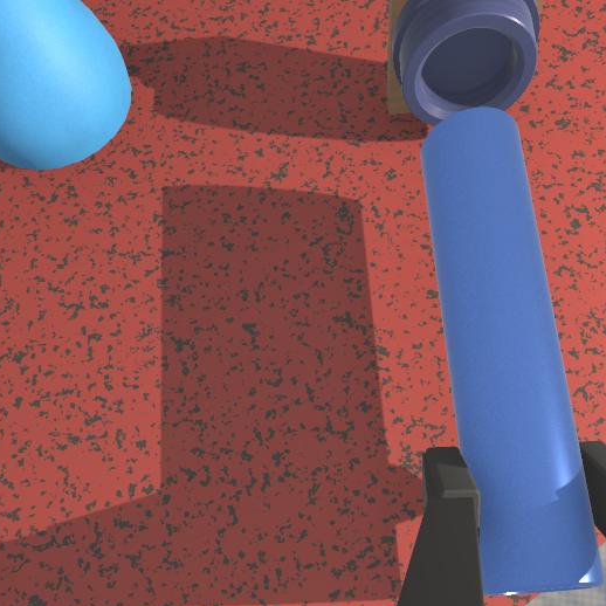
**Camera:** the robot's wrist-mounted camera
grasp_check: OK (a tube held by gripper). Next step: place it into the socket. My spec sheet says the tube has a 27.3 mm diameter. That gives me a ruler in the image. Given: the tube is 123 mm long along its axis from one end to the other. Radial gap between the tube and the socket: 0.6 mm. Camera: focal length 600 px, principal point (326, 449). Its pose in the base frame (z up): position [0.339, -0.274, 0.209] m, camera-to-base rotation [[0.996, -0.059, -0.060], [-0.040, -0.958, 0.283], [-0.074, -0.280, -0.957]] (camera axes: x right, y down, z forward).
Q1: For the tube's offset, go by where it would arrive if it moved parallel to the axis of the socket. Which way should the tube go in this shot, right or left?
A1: It should go right.
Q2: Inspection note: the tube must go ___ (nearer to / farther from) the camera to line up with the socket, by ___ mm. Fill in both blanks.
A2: Farther from, 4.3 mm
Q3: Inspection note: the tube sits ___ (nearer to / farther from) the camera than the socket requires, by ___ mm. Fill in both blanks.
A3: Nearer to, 4.3 mm
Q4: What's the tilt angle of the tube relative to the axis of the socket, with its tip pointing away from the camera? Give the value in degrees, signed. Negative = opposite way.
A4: -1
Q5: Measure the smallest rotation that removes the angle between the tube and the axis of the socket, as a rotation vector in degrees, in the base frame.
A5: [0, 0, -1]
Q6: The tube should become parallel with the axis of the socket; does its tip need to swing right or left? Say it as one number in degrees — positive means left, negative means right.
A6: -1
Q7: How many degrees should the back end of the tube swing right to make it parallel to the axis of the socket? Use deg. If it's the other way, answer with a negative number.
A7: -1
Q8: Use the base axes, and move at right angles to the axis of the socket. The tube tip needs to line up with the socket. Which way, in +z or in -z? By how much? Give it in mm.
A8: -z, 3.6 mm
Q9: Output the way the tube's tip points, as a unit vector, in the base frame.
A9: [-0.03, 1.00, 0.00]
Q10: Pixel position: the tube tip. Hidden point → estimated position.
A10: (468, 146)
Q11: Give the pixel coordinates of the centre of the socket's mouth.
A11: (468, 77)
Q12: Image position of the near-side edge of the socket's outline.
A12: (463, 36)
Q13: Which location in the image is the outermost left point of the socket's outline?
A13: (421, 91)
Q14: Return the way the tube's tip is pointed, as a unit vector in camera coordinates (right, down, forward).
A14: [-0.07, -0.96, 0.28]
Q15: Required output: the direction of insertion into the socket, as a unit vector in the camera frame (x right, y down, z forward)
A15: [-0.04, -0.96, 0.28]
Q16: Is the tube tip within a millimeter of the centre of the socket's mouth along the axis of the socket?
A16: no
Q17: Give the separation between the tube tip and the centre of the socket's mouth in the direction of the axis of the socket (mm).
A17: 28.6 mm
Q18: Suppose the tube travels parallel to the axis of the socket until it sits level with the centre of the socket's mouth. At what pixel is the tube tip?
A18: (458, 68)
